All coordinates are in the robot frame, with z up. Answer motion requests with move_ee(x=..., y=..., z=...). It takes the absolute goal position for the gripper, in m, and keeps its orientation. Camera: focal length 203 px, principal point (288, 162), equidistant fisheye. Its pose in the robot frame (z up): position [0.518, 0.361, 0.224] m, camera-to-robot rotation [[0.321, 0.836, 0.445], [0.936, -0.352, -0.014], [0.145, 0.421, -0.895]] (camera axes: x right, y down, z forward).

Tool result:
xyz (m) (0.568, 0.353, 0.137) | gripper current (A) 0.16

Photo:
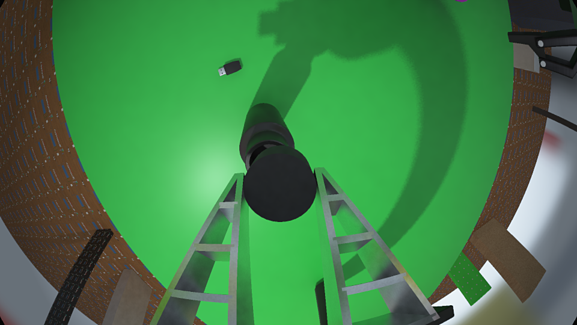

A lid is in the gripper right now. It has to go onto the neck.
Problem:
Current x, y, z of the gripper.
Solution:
(0.568, 0.353, 0.137)
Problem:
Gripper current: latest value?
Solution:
0.16 A
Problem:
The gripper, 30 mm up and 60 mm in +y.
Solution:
move_ee(x=0.568, y=0.413, z=0.167)
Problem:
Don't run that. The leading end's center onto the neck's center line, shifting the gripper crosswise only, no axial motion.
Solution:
move_ee(x=0.565, y=0.348, z=0.137)
